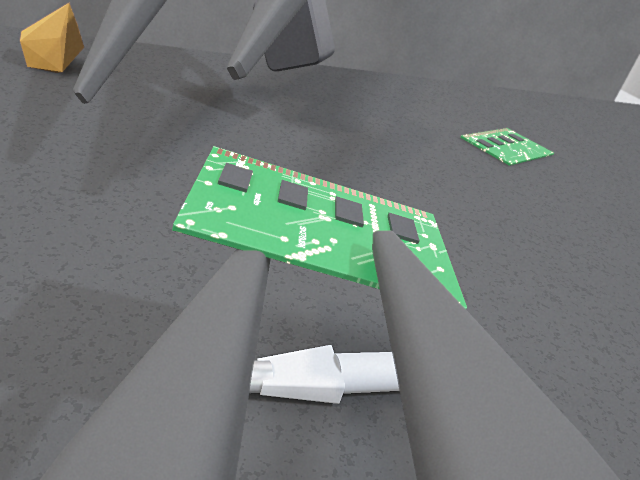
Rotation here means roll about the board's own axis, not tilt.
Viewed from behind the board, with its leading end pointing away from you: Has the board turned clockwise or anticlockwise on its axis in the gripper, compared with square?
clockwise
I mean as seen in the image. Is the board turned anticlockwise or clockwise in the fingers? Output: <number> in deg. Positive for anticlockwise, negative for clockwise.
-19.2
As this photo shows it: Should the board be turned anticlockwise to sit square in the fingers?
yes
